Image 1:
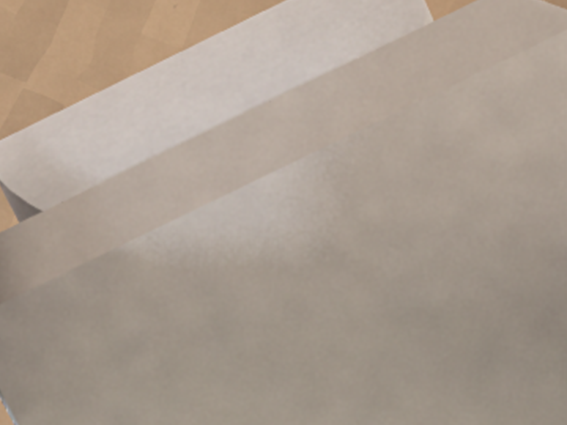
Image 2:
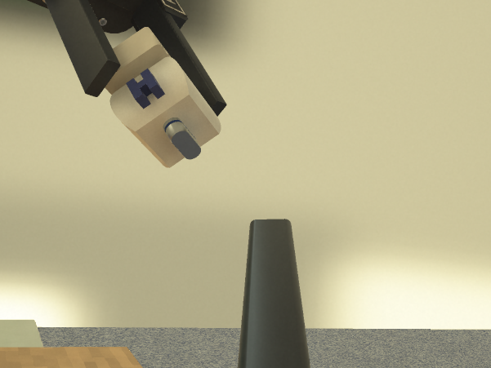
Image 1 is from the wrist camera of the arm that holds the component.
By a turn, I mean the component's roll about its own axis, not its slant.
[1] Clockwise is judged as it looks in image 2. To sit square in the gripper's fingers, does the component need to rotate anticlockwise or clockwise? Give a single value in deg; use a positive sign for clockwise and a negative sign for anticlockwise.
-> -25

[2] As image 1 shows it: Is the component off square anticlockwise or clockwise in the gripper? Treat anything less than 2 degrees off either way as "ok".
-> Anticlockwise

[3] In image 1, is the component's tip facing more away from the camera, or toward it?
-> Away
